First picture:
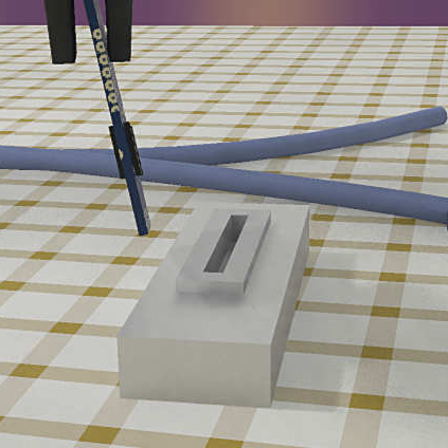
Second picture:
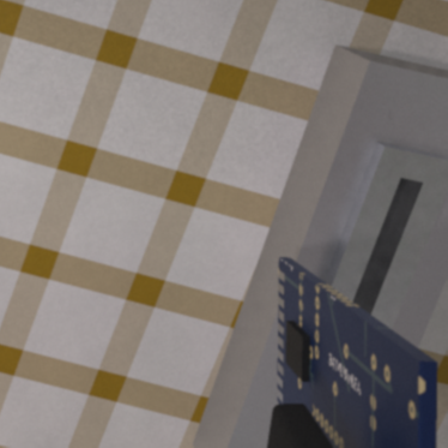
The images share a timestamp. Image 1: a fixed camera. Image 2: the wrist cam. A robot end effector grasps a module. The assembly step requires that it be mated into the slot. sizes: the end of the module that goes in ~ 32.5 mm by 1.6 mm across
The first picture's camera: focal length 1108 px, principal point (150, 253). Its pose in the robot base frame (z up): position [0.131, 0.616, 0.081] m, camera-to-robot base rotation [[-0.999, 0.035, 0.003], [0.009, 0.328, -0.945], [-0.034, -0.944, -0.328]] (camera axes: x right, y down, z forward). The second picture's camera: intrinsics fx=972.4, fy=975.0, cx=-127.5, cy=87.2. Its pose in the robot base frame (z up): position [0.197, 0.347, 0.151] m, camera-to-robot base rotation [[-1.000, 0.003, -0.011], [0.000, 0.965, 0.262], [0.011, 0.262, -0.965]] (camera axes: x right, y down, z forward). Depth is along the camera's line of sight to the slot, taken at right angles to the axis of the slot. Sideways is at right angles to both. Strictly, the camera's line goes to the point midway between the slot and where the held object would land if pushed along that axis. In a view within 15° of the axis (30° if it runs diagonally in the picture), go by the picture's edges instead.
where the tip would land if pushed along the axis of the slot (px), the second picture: (266, 342)
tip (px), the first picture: (145, 230)
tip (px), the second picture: (282, 363)
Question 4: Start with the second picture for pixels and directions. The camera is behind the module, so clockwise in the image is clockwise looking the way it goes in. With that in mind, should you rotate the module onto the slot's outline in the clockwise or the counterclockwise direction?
Rotate it in the clockwise direction.
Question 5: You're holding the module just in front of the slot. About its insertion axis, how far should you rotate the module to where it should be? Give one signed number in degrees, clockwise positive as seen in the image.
+13°
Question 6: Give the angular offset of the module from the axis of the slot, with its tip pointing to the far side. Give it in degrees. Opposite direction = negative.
19
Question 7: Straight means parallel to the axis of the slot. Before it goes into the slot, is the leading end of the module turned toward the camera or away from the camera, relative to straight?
away
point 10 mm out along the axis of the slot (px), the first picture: (226, 191)
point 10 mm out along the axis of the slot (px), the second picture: (406, 312)
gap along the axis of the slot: 6 mm
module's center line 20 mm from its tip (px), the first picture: (120, 122)
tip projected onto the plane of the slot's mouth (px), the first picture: (147, 262)
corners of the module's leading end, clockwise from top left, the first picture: (143, 227), (151, 225), (148, 234), (139, 236)
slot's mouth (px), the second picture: (372, 281)
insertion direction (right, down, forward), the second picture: [-0.01, -0.26, 0.97]
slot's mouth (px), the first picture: (227, 241)
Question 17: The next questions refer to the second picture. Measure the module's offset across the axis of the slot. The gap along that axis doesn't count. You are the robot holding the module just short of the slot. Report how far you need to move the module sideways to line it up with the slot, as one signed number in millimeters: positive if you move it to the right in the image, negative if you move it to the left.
+18 mm
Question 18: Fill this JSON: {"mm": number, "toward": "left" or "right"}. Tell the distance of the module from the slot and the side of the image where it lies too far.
{"mm": 18, "toward": "left"}
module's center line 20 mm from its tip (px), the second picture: (317, 404)
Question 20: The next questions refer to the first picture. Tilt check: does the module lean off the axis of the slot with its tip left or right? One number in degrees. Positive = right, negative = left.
12
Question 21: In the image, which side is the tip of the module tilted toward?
Right
